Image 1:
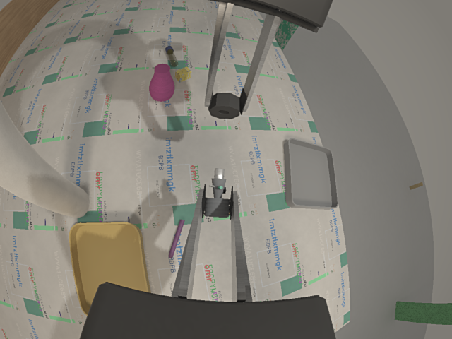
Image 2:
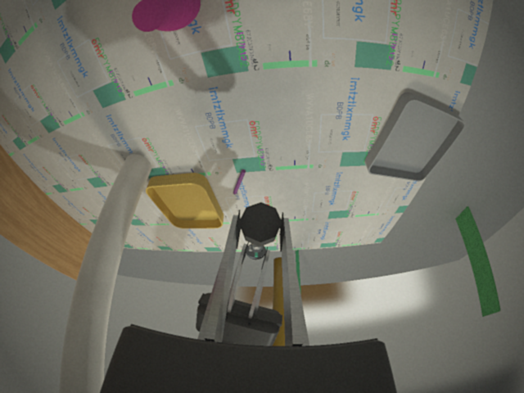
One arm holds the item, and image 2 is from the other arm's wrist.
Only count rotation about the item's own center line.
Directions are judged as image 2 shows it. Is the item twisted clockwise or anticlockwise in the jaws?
Anticlockwise

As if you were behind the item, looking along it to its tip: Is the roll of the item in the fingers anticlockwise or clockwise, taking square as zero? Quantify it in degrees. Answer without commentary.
Clockwise, 14°

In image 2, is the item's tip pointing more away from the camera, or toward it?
Toward
